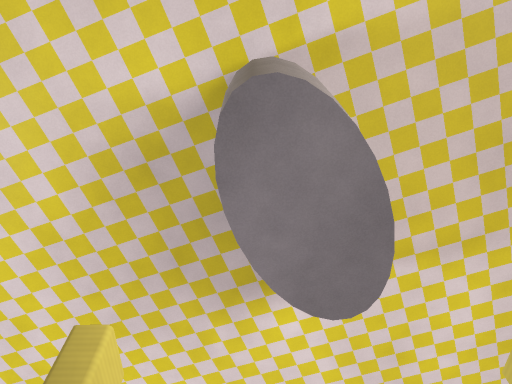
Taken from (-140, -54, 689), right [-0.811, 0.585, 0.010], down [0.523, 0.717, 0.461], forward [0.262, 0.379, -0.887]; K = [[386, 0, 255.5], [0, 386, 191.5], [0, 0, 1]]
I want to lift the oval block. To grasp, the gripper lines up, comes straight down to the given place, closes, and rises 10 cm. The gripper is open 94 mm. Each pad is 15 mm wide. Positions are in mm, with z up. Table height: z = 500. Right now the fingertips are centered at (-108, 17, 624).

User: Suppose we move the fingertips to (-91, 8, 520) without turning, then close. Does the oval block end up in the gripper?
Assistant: No

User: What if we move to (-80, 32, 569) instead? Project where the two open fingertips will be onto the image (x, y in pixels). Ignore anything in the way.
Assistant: (137, 288) and (373, 286)
